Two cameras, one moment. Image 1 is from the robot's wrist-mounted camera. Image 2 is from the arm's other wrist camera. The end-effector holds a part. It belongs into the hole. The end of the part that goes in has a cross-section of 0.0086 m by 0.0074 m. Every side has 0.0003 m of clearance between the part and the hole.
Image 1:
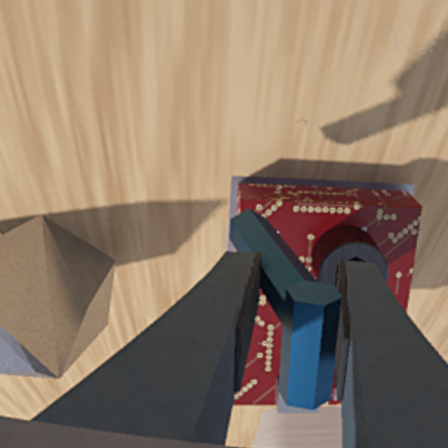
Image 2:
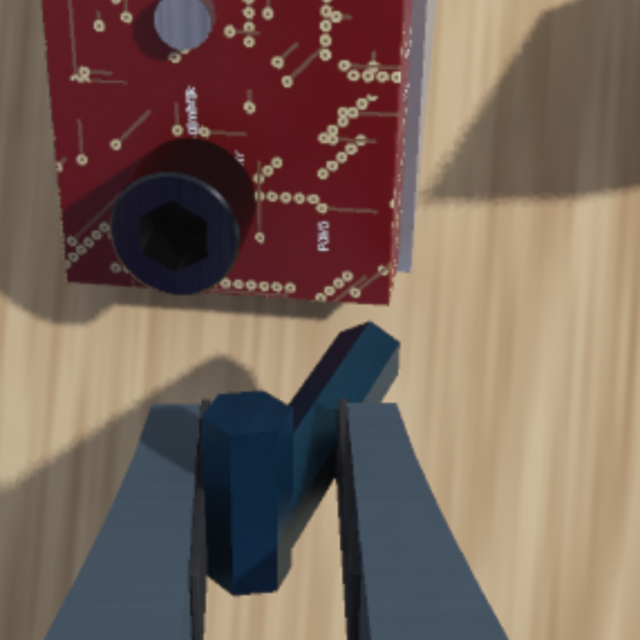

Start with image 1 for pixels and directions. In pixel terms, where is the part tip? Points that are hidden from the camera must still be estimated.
(247, 227)
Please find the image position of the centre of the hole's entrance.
(353, 275)
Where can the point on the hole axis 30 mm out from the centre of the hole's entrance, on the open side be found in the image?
(387, 342)
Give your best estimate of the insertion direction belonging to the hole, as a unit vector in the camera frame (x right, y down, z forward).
[-0.17, -0.37, 0.91]
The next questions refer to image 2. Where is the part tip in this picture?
(370, 351)
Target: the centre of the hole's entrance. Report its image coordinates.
(173, 236)
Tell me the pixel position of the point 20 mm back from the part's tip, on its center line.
(315, 434)
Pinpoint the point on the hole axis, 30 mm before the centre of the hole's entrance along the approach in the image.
(109, 360)
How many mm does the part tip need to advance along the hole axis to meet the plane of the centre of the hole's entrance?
3.2 mm
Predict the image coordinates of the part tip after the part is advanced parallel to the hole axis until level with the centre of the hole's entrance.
(373, 338)
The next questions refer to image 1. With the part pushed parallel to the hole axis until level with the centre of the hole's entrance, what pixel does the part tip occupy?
(246, 222)
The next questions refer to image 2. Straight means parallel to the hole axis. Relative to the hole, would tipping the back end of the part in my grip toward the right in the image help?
Yes
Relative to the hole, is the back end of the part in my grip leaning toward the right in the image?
No
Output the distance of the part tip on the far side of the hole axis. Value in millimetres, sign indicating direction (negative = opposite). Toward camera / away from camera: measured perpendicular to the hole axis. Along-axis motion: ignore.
3.6
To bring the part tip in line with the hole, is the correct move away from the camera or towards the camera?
Towards
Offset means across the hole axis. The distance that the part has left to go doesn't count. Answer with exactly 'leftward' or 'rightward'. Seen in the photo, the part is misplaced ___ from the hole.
rightward
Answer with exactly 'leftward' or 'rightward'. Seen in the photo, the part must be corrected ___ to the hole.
leftward
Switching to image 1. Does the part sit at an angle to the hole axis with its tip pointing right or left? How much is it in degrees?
10° left
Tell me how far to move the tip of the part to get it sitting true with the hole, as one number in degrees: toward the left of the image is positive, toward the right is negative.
-10°
